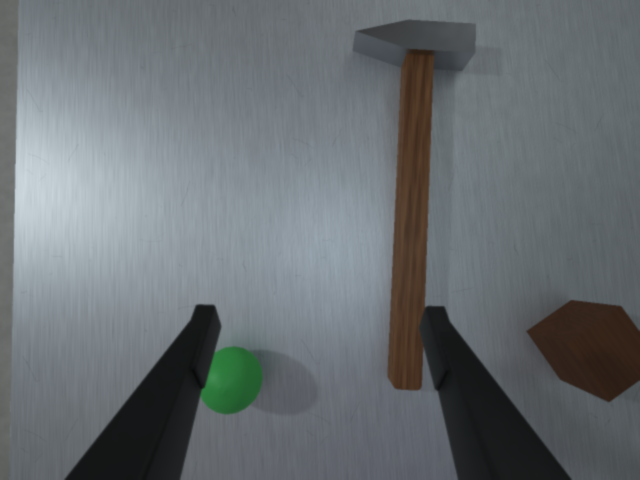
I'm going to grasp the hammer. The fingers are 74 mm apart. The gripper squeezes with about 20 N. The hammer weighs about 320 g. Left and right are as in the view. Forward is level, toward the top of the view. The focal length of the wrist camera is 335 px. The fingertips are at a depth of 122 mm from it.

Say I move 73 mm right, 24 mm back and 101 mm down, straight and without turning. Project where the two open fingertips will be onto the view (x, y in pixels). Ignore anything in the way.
(374, 331) and (487, 332)

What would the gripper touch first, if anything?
Nothing

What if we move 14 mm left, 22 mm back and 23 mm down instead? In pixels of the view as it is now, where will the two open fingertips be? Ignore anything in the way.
(202, 359) and (374, 361)

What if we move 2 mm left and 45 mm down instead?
(242, 303) and (390, 304)

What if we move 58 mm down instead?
(251, 300) and (388, 301)

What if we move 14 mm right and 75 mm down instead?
(281, 298) and (407, 298)
